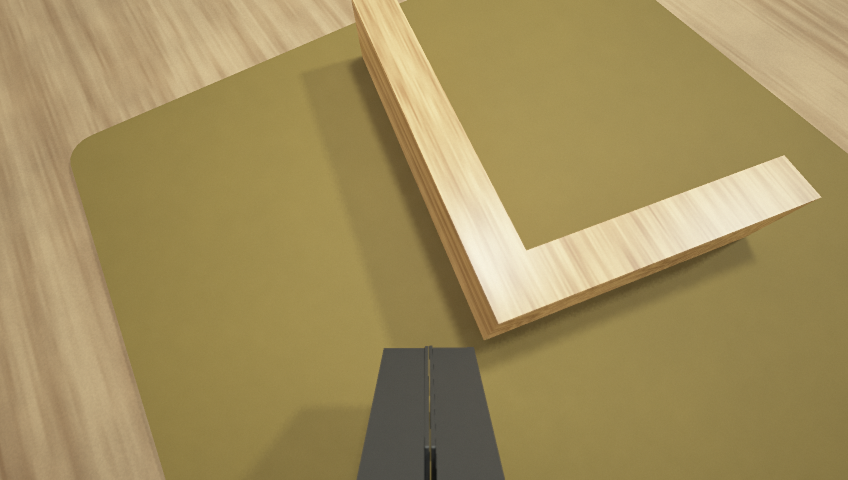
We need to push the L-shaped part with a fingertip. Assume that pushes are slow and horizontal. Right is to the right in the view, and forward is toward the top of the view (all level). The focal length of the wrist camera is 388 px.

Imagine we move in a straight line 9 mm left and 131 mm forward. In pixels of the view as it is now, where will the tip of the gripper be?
(405, 33)

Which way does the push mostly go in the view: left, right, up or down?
up

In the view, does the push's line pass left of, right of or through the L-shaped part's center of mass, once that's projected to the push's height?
Left of it

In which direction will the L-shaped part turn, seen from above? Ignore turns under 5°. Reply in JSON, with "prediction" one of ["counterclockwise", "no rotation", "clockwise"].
{"prediction": "clockwise"}

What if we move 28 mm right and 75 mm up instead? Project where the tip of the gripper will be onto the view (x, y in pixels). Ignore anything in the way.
(715, 323)

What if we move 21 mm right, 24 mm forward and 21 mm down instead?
(490, 306)

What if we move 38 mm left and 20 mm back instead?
(279, 458)

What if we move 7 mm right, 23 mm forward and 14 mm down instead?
(450, 302)

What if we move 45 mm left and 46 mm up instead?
(158, 357)
